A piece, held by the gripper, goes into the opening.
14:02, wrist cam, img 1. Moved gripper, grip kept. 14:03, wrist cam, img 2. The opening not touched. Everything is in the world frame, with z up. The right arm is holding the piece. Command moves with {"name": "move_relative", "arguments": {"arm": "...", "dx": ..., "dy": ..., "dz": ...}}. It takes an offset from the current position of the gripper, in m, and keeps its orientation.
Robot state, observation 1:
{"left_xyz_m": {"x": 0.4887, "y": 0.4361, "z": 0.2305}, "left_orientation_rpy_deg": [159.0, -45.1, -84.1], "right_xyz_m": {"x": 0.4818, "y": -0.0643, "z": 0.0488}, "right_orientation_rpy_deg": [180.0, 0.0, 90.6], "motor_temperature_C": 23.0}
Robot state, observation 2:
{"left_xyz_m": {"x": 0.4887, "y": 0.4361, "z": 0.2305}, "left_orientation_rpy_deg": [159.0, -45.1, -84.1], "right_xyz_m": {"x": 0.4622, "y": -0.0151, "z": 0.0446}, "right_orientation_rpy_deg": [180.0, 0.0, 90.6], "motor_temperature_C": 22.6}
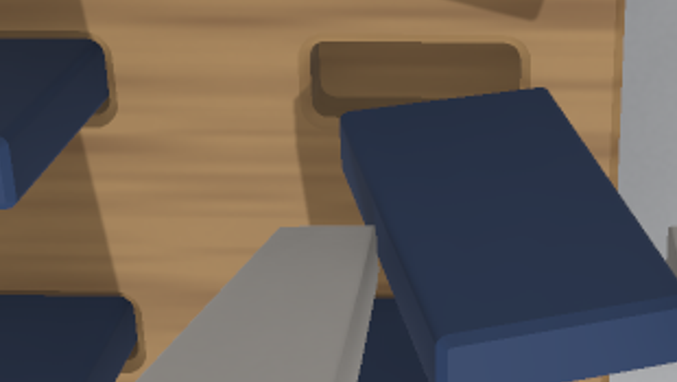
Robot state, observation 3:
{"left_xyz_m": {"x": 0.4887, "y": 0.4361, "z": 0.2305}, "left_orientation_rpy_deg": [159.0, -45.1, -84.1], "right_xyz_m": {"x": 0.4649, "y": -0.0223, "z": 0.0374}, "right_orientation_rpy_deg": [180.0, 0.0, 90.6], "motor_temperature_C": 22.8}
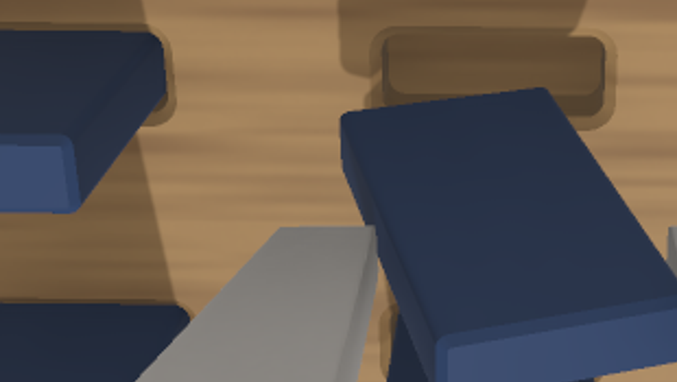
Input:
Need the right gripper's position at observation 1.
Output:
{"x": 0.4818, "y": -0.0643, "z": 0.0488}
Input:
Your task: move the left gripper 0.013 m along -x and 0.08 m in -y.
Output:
{"name": "move_relative", "arguments": {"arm": "left", "dx": -0.0130, "dy": -0.0800, "dz": 0.0000}}
